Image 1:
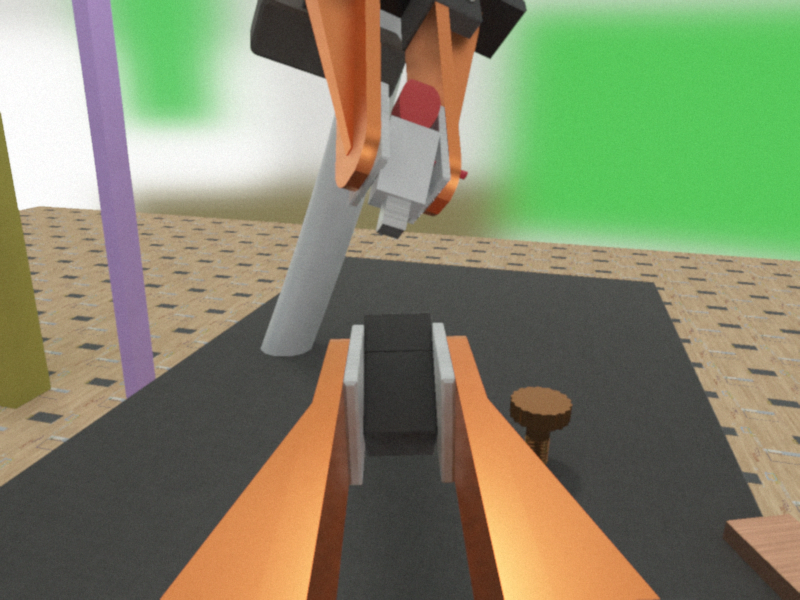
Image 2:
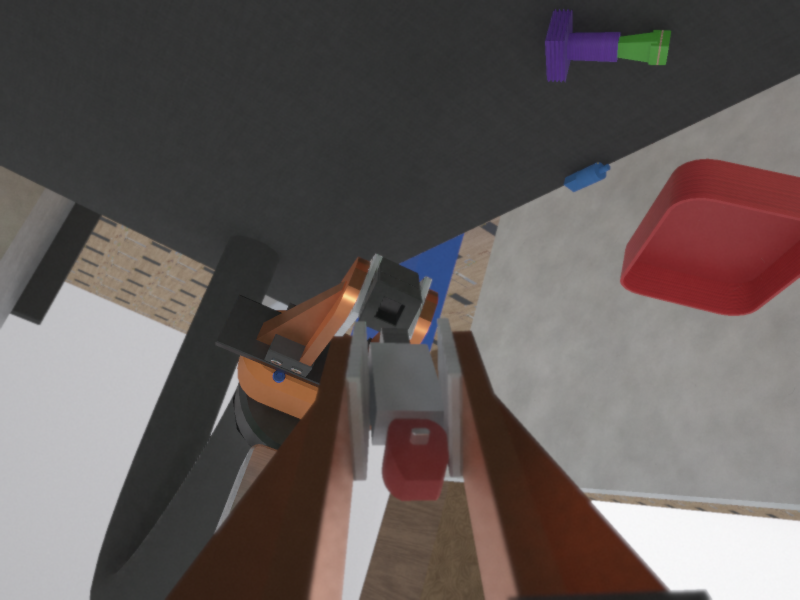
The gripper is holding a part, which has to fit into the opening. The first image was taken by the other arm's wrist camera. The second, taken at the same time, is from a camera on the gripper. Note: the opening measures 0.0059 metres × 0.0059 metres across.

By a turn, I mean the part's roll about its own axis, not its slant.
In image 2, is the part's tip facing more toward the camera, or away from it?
Away

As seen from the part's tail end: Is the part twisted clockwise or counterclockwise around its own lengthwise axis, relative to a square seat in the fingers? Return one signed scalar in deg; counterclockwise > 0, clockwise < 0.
-10

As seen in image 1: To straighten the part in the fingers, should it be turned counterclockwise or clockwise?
Clockwise

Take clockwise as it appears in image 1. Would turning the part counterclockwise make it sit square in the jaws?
No
